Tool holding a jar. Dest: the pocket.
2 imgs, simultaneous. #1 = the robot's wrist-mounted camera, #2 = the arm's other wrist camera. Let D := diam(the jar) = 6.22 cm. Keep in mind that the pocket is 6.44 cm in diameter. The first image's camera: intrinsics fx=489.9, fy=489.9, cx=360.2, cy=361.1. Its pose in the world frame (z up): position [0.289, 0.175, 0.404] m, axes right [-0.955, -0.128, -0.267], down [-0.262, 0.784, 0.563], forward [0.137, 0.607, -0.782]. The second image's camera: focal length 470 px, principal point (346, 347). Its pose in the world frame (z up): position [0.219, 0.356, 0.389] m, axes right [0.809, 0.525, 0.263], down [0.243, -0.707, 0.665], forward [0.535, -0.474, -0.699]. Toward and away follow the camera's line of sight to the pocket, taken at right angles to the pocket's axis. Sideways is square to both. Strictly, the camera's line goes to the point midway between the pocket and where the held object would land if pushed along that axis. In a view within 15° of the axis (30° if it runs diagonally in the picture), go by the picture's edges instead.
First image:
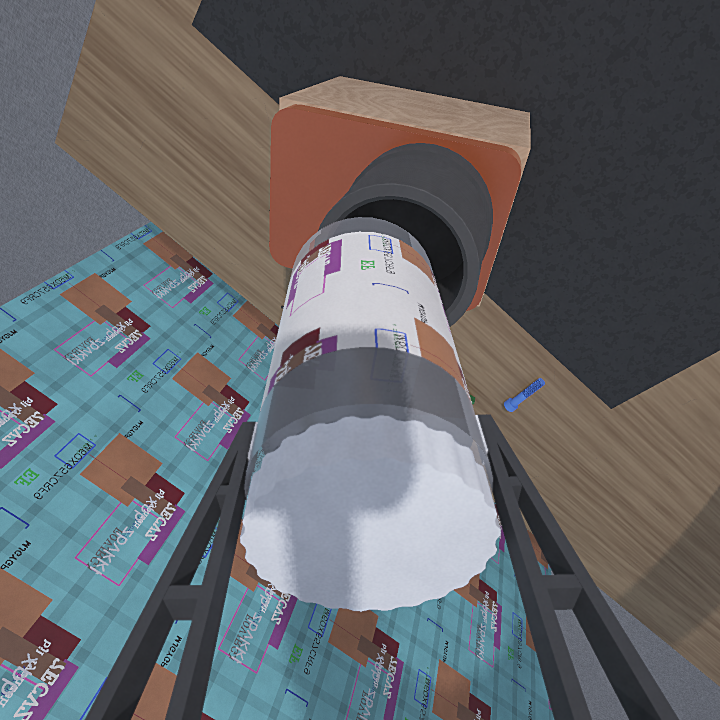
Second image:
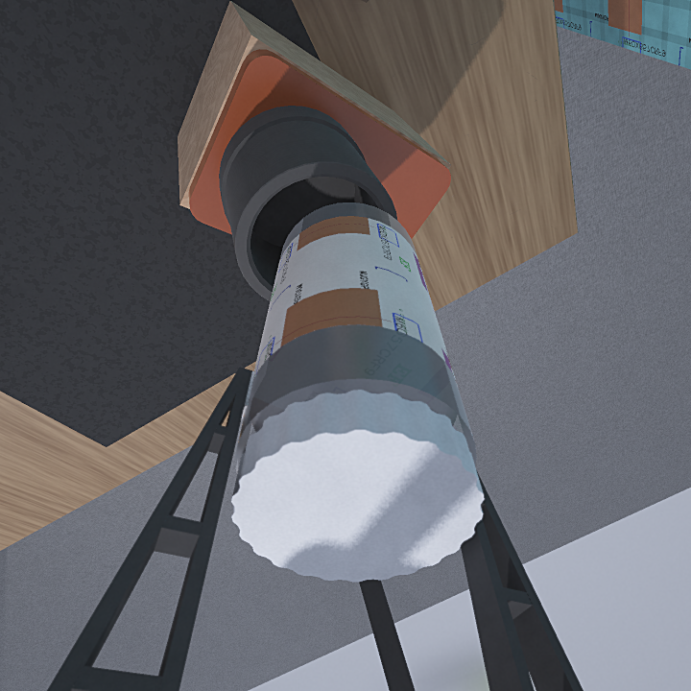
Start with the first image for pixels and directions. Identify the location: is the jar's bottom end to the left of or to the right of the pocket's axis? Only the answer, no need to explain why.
left

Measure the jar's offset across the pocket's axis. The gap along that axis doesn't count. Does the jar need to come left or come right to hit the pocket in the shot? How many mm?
Right, 9.1 mm

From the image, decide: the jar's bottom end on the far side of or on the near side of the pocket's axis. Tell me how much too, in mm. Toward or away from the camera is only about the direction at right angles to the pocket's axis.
4.9 mm to the far side

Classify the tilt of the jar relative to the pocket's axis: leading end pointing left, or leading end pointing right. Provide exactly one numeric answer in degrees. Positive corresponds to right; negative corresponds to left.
-15

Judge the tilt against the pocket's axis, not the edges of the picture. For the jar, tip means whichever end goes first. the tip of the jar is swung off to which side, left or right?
left
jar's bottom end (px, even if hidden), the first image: (362, 284)
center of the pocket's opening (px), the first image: (392, 270)
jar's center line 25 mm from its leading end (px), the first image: (363, 313)
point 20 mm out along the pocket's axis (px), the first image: (382, 289)
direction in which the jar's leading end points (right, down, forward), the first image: [-0.01, -0.59, 0.81]
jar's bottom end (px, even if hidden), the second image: (348, 267)
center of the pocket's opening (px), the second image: (319, 244)
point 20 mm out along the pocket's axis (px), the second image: (330, 268)
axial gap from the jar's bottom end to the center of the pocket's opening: 16.3 mm
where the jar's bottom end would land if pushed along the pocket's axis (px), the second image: (339, 249)
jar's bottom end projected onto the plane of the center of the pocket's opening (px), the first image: (371, 269)

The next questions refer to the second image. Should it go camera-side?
Yes.
